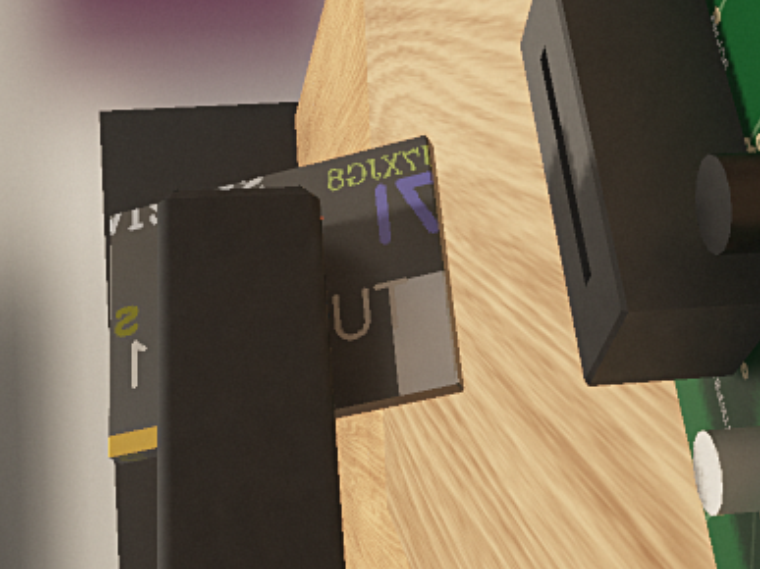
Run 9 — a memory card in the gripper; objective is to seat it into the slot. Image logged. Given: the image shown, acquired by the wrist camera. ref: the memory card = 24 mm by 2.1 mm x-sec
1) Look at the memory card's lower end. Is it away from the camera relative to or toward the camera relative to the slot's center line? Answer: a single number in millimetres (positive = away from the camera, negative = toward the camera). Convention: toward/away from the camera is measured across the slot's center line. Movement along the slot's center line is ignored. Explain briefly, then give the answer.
Leading end at (445, 257), slot at (564, 161)
Gap along the axis ≈ 12.2 mm
Pushed straight in, it lands at (581, 248)
Its miss has a component of 12.1 px toward the camera
Scale that way ≈ 2.83 px/mm
Offset = 12.1 / 2.83 = 4.3 mm
So: -4.3
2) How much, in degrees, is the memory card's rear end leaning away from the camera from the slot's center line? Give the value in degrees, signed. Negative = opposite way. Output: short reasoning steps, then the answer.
If it were straight, the memory card would be seen about 81° from end-on
It's seen about 102° from end-on
Its rear end leans 102 - 81 = 21° away from the camera, so its leading end points toward the camera
So: 21
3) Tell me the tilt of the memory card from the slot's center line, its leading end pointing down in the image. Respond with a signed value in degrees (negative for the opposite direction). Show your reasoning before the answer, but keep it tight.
Leading end at (445, 257)
30 mm back along its center line: (133, 330)
If it were straight, that would be at (91, 279)
The difference has a component of 60.3 px down in the image
At about 11.43 px/mm, that's 60.3 / 11.43 = 5.3 mm
Its rear end leans asin(5.3 / 30) = 10° that way, so its leading end points up in the image
So: -10
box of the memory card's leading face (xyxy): [427, 134, 465, 391]
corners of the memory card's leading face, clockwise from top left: (427, 134), (433, 145), (465, 391), (458, 383)
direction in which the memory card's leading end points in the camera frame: [0.94, -0.24, -0.23]
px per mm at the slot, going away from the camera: 2.8
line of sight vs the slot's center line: 76°
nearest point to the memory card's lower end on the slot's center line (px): (432, 168)
